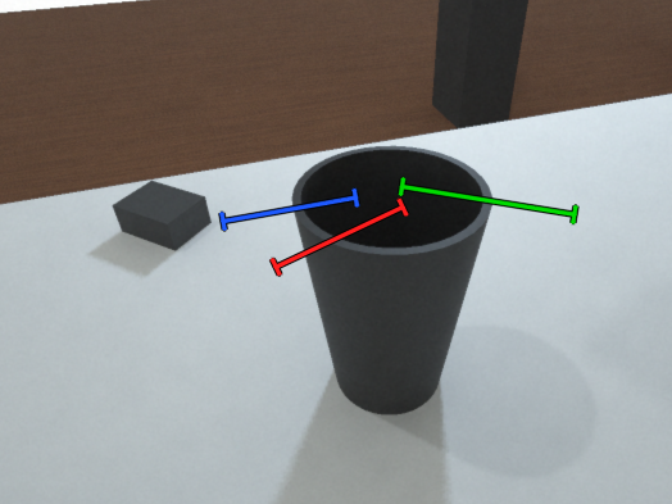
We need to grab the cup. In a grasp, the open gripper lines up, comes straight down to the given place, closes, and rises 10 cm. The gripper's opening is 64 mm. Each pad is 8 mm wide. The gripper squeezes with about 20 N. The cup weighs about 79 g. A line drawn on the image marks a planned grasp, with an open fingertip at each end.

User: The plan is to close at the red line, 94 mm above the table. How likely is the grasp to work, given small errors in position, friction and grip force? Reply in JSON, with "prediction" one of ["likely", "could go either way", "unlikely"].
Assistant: {"prediction": "likely"}
